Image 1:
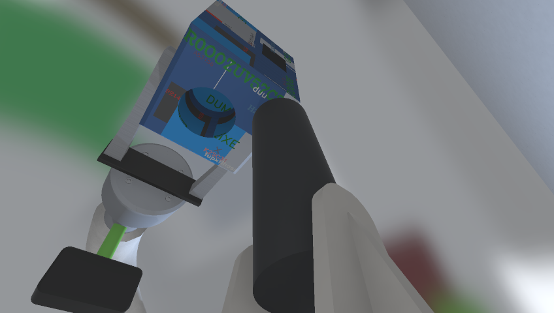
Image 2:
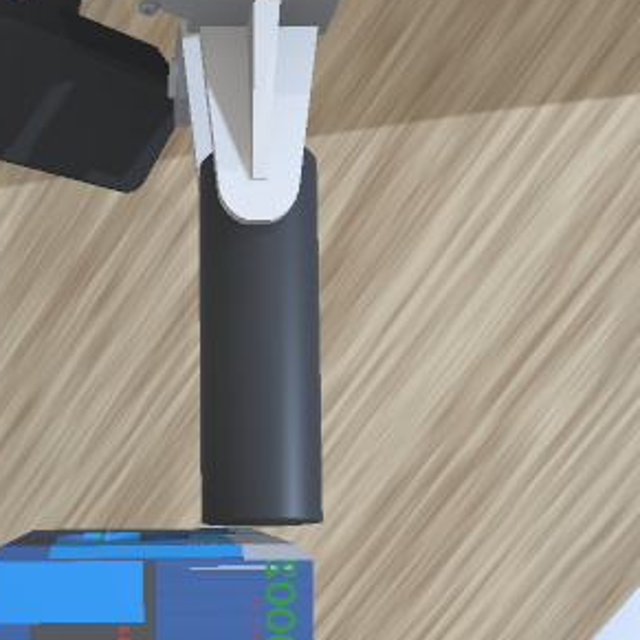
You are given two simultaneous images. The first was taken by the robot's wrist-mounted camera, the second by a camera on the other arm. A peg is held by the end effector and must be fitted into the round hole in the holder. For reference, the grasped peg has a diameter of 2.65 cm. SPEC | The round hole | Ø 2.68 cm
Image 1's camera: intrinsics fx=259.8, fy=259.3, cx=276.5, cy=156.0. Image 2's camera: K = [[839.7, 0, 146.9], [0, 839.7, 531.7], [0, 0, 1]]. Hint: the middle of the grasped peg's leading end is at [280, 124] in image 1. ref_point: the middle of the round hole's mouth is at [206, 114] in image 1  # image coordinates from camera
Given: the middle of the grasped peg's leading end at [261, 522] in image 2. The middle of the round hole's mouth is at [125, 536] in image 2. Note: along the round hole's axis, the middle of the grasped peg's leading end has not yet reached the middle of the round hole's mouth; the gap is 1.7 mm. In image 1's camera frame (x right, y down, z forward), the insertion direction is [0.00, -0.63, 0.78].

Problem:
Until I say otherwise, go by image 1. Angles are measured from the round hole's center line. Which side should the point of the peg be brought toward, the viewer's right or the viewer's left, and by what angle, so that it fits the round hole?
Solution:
The viewer's right, 3.1°
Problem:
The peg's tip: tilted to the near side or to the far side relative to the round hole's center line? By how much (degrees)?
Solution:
far side, 6.1 deg
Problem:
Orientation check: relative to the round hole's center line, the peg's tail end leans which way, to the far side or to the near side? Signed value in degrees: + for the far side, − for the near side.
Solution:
-6.1
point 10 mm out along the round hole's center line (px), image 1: [202, 125]
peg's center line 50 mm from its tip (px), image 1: [294, 195]
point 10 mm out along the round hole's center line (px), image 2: [124, 486]
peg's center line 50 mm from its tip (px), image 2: [258, 299]
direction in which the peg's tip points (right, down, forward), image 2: [0.00, 1.00, -0.06]
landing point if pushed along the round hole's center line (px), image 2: [261, 530]
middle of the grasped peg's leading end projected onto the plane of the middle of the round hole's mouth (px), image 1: [280, 122]
